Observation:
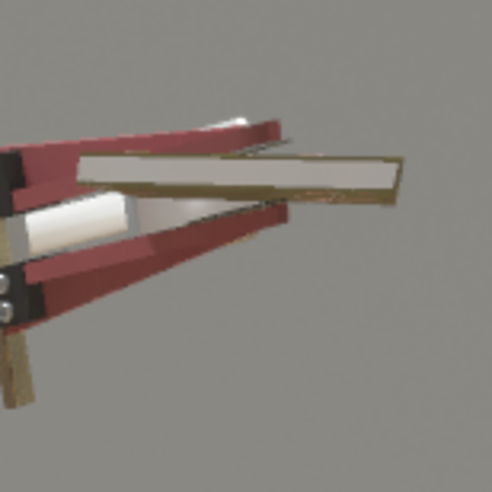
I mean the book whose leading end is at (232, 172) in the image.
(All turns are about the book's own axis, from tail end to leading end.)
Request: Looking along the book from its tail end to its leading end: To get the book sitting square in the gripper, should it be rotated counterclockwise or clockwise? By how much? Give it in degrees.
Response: 16° clockwise
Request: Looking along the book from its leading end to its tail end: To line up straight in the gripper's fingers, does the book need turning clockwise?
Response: No
